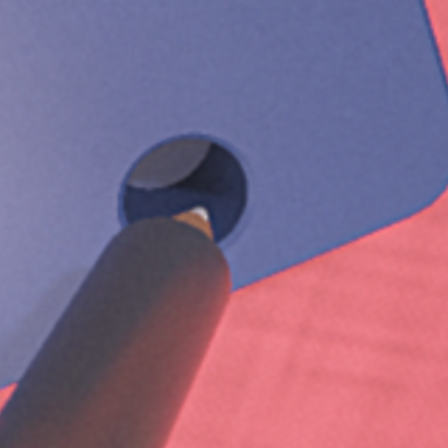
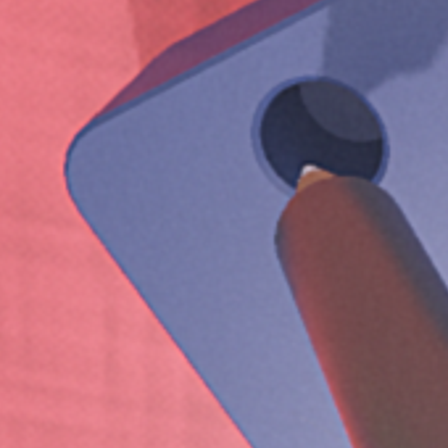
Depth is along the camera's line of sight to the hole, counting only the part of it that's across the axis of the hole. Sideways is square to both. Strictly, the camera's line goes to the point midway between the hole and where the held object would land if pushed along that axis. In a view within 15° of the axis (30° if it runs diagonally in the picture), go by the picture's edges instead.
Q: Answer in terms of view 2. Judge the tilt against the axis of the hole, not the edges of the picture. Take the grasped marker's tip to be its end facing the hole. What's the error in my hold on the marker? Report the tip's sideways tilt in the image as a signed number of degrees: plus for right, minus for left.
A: -18°

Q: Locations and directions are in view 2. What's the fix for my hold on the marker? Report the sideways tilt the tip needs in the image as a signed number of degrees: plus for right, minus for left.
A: 18°

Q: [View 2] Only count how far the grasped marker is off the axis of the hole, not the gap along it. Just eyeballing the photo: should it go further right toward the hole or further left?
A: It should go further left.

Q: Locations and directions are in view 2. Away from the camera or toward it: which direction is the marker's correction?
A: Toward the camera.

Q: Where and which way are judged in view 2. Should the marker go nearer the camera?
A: Yes

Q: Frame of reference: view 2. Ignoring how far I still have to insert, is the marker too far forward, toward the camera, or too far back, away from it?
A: It's too far back.
